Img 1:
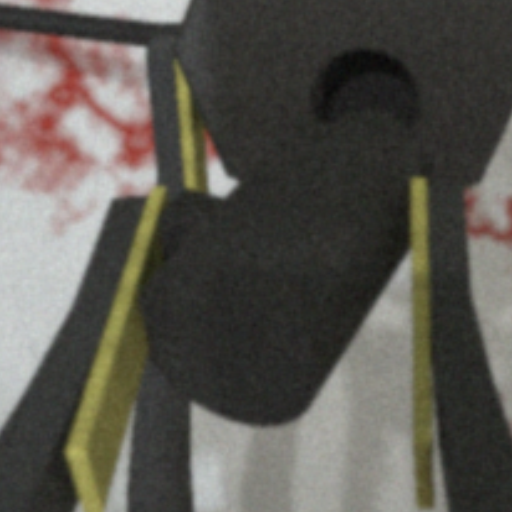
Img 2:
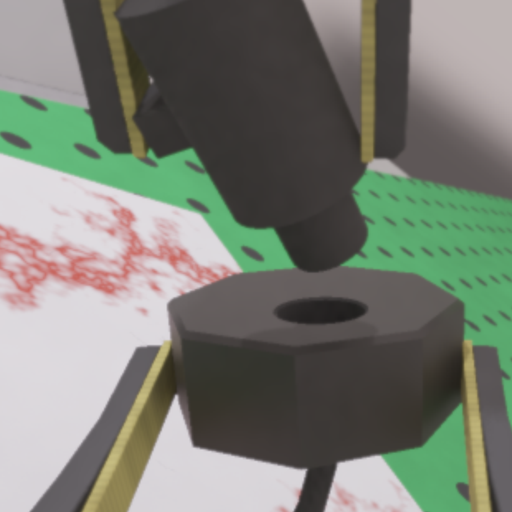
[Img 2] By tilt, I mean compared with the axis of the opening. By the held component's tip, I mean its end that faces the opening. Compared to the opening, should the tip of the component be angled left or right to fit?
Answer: Left.
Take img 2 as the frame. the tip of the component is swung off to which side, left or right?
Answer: right
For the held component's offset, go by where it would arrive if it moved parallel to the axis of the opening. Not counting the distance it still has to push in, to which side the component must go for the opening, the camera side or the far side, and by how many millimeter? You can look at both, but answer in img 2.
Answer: To the far side, 3.9 mm.
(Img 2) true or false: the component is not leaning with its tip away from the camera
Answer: false
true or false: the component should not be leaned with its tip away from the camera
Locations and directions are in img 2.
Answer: true
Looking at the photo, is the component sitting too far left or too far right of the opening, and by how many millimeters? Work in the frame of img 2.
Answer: Too far right, 1.6 mm
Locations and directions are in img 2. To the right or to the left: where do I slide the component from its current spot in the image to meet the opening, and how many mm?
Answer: To the left, 1.6 mm
